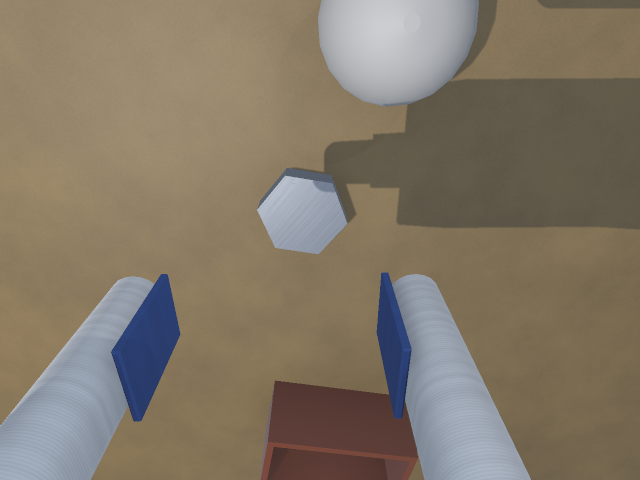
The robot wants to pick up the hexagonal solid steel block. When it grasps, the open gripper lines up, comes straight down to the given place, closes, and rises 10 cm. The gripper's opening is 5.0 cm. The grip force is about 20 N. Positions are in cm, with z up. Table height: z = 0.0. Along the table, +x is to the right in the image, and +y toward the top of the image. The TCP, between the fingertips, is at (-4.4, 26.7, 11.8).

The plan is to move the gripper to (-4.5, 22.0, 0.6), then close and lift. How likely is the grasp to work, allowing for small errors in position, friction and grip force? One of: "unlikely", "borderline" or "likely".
borderline

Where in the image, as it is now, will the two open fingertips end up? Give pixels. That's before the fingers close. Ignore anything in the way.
(249, 250) and (340, 249)

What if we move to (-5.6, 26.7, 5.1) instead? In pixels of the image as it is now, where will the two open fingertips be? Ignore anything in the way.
(196, 203) and (324, 202)

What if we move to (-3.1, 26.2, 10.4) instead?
(238, 288) and (415, 286)

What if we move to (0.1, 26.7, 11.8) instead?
(354, 303) and (556, 302)

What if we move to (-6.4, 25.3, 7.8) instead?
(158, 269) and (301, 268)

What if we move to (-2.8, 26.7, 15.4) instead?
(200, 433) and (504, 429)

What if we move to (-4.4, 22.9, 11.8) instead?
(196, 413) and (370, 411)

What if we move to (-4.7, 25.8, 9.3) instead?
(193, 278) and (355, 277)

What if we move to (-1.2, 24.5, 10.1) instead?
(307, 328) and (469, 326)
